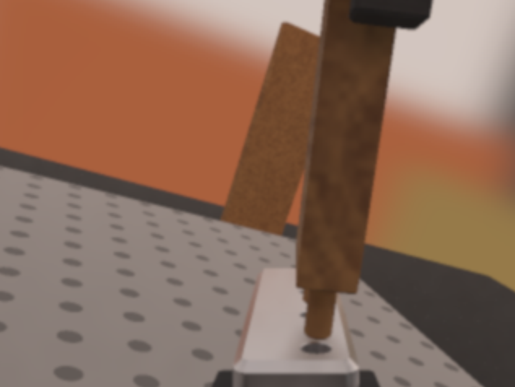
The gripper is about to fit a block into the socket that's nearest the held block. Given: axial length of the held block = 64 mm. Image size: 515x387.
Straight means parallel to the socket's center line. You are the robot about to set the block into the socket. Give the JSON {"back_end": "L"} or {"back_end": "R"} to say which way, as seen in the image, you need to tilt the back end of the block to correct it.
{"back_end": "L"}

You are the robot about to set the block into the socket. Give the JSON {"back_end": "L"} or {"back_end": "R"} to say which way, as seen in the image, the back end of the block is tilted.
{"back_end": "R"}

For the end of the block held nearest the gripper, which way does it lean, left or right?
right

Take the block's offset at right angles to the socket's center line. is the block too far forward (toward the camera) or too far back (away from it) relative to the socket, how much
too far forward, 1.9 mm
